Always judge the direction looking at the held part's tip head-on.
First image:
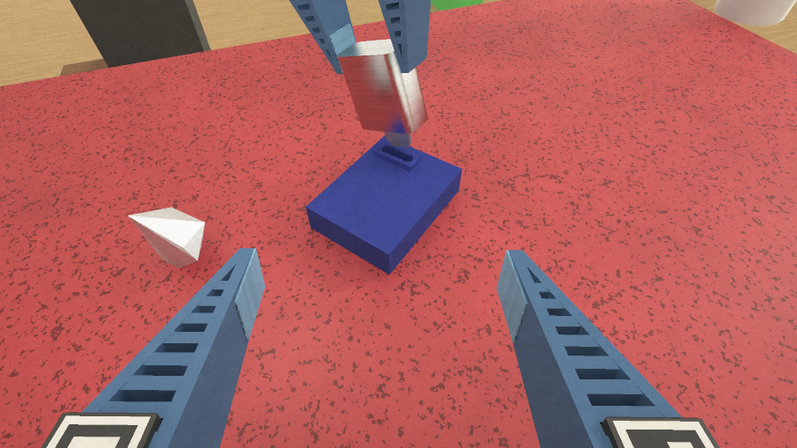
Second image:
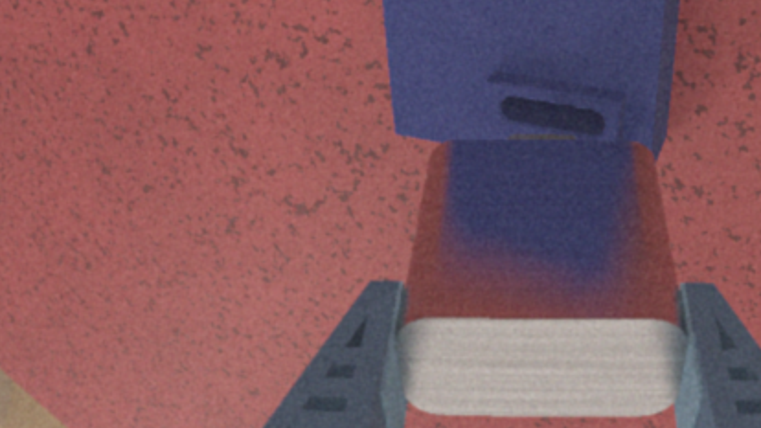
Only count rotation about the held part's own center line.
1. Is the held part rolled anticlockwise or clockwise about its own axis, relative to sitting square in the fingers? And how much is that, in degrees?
0°
